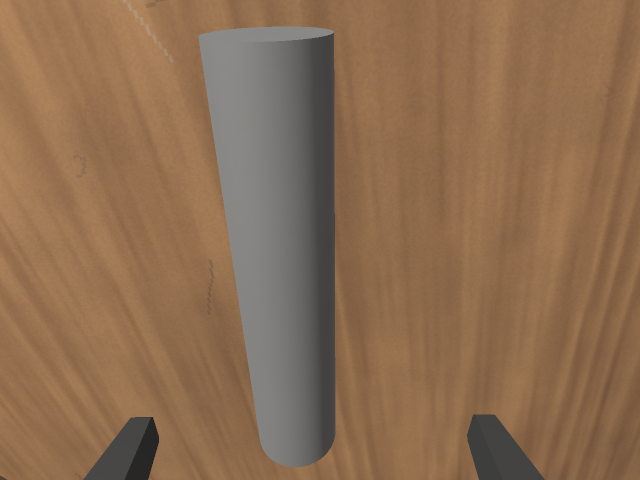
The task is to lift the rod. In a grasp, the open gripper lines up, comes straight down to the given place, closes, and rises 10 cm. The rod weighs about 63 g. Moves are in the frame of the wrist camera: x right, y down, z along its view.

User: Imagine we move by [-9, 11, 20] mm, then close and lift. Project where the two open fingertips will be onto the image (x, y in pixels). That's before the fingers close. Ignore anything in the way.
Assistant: [152, 435] and [420, 433]

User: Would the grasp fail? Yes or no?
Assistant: Yes

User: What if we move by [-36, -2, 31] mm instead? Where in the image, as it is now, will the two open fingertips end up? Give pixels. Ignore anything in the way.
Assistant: [84, 380] and [332, 379]

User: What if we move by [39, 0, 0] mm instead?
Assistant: [304, 427] and [616, 424]

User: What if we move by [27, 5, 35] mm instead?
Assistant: [271, 398] and [511, 396]
